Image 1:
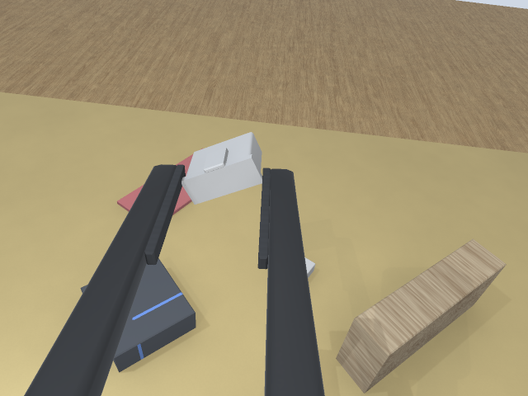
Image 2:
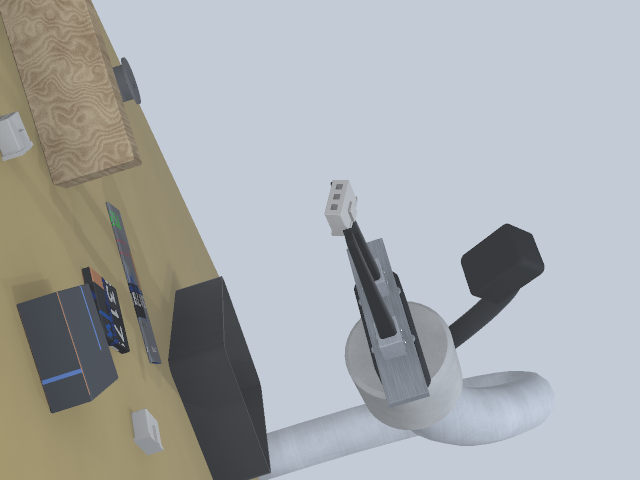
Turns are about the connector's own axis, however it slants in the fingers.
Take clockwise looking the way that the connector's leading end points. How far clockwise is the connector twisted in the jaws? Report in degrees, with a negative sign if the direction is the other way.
-23.6
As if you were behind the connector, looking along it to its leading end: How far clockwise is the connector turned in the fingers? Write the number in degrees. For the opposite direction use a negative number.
-23.6
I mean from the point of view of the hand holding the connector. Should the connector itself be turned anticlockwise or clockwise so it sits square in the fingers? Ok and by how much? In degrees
clockwise, 23.6 degrees
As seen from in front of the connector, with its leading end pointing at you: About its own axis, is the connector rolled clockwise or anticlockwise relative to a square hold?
clockwise
